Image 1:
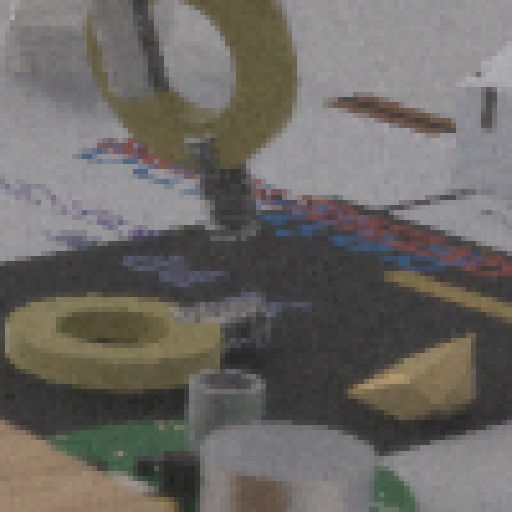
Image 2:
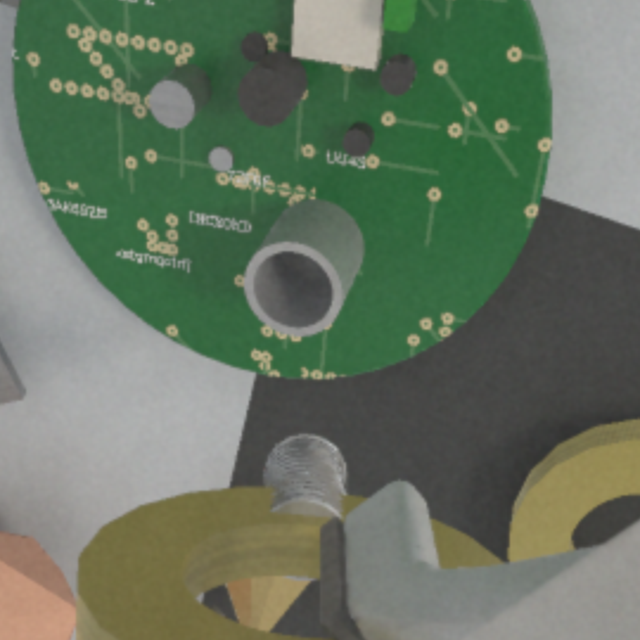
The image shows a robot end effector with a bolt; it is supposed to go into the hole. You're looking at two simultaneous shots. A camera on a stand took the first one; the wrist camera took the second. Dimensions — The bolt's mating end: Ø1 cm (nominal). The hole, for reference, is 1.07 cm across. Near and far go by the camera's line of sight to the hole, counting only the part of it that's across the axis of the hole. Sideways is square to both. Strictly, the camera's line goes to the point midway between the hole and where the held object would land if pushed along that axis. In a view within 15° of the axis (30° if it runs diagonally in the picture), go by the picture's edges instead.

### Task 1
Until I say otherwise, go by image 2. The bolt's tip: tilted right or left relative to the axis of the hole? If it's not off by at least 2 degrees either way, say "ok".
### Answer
left

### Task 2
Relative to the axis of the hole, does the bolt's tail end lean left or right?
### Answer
right

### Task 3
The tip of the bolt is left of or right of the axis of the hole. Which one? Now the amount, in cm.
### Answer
1.1 cm right

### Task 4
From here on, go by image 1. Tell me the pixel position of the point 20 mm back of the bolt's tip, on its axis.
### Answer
(208, 125)

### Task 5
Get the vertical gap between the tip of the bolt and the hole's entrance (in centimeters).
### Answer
2.4

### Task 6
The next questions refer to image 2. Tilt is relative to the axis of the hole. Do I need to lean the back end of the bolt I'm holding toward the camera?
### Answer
No.

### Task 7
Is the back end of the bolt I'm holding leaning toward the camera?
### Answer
Yes.

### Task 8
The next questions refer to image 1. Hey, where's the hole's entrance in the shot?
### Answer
(227, 382)

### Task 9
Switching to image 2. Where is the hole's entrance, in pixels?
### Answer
(293, 290)

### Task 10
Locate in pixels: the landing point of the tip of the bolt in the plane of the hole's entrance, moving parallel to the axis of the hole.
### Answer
(345, 375)

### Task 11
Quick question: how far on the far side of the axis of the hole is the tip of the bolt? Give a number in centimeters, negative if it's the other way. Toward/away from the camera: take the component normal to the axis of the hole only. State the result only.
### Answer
0.8

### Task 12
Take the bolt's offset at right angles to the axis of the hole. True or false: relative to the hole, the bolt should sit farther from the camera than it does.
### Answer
False

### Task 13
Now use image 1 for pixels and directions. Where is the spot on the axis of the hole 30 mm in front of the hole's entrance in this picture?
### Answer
(238, 216)

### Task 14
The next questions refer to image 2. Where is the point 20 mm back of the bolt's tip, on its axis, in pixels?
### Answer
(303, 543)

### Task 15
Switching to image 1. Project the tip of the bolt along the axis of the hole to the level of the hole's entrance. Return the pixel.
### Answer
(227, 358)

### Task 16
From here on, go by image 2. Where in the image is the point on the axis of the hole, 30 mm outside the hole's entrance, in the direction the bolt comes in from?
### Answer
(227, 408)

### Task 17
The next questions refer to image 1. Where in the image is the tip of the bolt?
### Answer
(236, 230)

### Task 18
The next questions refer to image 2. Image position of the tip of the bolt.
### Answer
(305, 471)

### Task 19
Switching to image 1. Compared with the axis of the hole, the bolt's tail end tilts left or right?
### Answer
left
